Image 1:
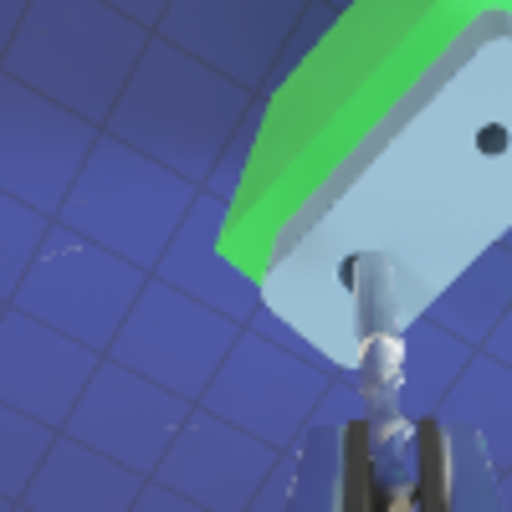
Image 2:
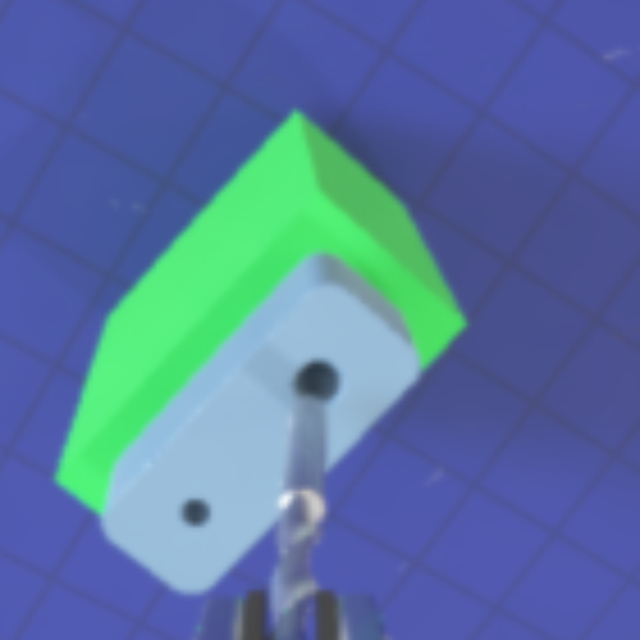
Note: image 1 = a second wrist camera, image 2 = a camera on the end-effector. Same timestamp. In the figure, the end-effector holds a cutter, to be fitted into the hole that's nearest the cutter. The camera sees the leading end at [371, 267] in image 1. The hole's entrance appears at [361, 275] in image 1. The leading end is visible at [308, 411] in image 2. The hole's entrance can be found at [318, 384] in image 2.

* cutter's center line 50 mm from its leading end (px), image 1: [386, 417]
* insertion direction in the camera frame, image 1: [0.01, -0.47, 0.88]
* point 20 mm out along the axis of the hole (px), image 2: [326, 432]
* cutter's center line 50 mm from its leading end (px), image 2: [296, 577]
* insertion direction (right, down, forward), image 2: [-0.04, -0.47, 0.88]
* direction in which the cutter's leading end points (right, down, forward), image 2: [0.03, -0.50, 0.86]
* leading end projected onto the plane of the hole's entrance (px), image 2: [307, 402]
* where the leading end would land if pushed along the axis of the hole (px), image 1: [372, 257]
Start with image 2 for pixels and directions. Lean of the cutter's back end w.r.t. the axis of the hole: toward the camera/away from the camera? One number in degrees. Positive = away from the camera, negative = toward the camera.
1.4
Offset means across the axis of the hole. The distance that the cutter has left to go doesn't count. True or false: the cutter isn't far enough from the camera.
False
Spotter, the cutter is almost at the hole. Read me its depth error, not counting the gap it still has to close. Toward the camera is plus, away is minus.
-2.7 mm
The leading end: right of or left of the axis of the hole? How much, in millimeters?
left, 2.1 mm
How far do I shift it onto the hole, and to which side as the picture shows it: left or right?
2.1 mm to the right
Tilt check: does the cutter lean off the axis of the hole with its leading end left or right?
right
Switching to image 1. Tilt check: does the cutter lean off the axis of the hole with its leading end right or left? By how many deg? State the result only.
left, 3.8 degrees
